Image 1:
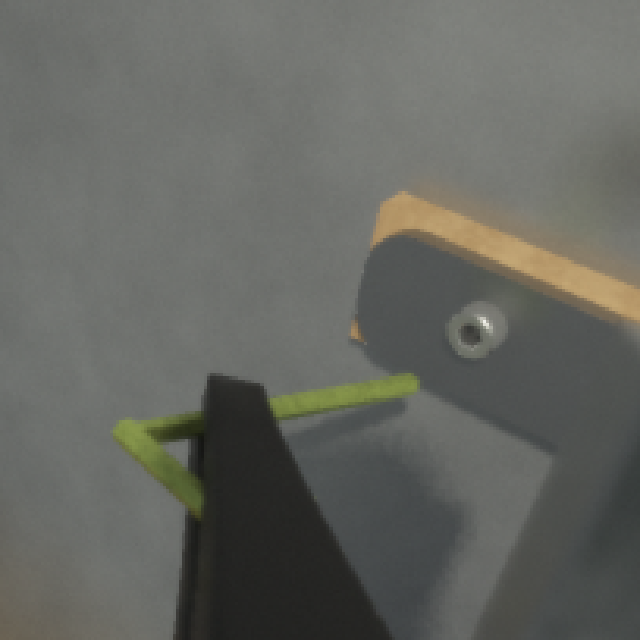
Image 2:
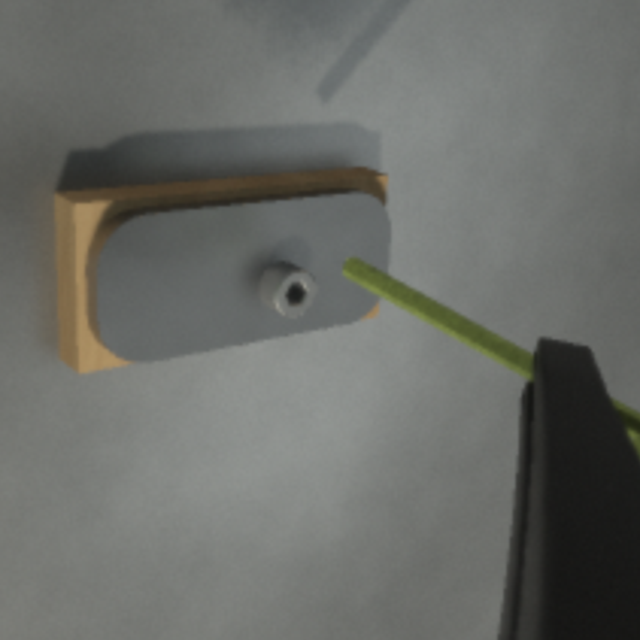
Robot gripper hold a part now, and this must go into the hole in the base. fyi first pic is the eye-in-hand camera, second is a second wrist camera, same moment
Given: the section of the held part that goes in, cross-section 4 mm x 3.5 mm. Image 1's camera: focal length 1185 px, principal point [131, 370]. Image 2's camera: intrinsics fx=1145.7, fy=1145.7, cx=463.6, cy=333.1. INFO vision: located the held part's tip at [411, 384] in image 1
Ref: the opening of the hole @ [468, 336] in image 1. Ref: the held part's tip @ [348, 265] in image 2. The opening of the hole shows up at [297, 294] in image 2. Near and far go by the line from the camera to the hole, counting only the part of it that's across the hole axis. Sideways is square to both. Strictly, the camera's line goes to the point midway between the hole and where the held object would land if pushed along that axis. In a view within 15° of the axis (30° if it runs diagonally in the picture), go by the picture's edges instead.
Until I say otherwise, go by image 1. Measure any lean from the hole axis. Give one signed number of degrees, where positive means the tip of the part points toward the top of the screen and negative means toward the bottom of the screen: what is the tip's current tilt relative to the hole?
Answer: -17
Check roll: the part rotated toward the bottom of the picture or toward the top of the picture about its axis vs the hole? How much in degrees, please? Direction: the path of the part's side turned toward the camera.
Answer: Hard to tell from this view: probably between 27° up and 6° down. I'd look again from closer, or from another side.
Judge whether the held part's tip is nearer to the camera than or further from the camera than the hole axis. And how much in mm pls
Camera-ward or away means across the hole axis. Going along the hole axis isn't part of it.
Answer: 9 mm further
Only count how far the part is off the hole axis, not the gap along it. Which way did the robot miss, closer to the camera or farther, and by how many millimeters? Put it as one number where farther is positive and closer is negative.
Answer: +9 mm
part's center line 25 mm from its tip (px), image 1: [315, 402]
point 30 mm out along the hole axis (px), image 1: [381, 403]
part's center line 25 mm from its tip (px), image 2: [458, 326]
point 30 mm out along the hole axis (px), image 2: [397, 346]
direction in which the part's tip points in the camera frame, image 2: [-0.78, -0.44, 0.44]
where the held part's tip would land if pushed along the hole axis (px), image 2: [316, 250]
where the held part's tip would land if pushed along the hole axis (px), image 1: [439, 363]
